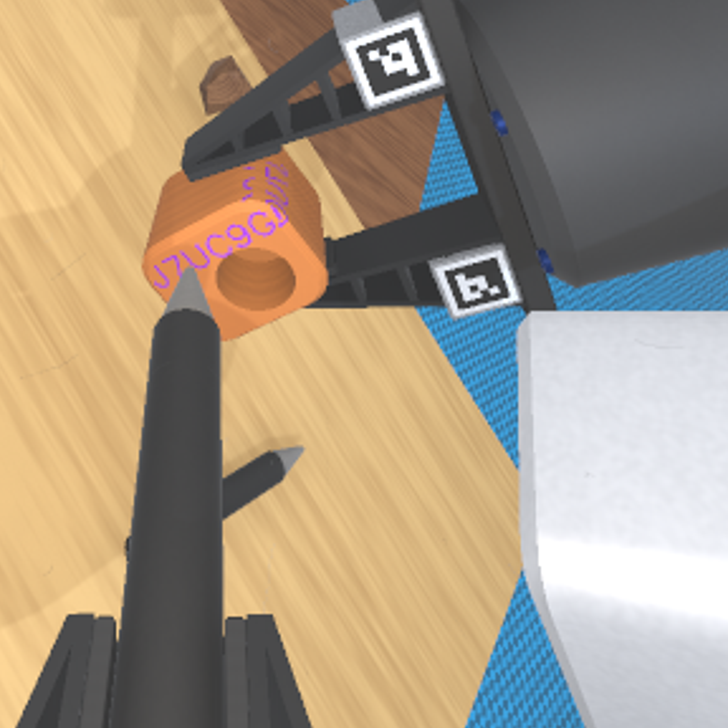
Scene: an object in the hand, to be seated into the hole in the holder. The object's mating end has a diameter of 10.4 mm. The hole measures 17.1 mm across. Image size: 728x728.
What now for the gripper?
Tilt the object's tail end 5° left and 3° farther from the camera, pivoting on its leading end. Shift the object 13.4 mm right and 10.8 mm farther from the camera. Then push it straight in.
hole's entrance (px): (255, 280)
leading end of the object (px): (189, 270)
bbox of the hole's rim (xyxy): [215, 248, 295, 310]
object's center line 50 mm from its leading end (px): (175, 551)
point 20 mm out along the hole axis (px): (251, 358)
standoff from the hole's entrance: 11.4 mm
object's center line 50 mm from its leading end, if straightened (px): (139, 561)
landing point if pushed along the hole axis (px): (196, 231)
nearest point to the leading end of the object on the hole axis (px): (253, 322)
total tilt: 6°
